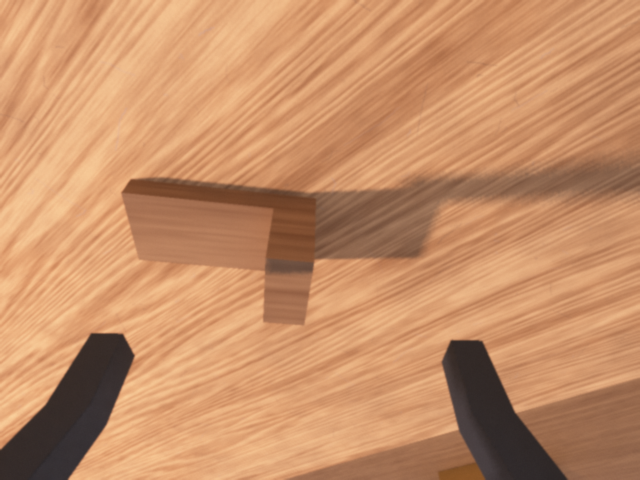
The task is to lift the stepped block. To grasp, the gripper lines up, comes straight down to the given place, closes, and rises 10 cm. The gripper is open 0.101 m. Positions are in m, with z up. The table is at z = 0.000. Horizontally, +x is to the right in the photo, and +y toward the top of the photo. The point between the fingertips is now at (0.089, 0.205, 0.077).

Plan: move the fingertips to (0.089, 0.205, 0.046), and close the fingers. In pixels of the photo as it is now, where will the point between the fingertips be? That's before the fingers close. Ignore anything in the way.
(292, 276)

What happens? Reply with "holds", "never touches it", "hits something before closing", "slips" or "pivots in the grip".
never touches it

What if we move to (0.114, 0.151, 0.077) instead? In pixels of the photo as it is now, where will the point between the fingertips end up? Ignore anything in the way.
(355, 422)

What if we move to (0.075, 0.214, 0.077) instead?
(241, 331)
